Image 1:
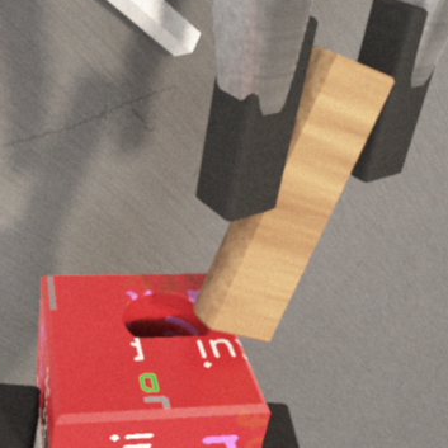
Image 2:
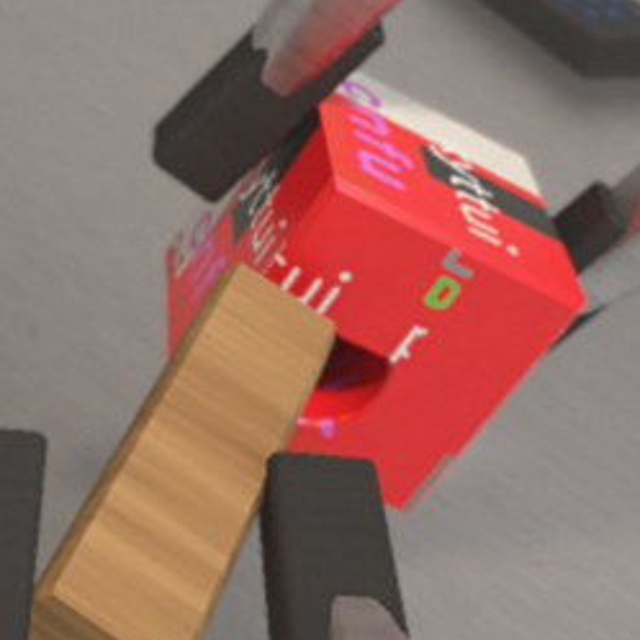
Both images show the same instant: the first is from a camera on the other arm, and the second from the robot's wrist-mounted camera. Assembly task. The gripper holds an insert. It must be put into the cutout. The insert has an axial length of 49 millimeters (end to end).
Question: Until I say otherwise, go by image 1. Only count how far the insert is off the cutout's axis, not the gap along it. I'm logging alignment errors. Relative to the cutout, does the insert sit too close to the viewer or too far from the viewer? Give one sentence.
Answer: It sits too close to the viewer.

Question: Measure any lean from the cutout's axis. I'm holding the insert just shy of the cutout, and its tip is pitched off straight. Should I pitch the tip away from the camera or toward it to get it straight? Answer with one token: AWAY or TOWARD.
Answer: AWAY

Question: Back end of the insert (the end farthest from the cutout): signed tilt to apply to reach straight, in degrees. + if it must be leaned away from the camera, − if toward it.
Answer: -17°

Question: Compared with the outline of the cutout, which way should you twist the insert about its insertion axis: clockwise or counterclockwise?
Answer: Twist it clockwise.

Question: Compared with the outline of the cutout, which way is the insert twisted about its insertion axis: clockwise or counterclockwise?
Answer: It's twisted counterclockwise.

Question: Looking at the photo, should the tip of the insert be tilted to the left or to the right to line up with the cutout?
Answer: To the right.

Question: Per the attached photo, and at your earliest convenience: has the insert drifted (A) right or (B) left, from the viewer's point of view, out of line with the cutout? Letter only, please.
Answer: A
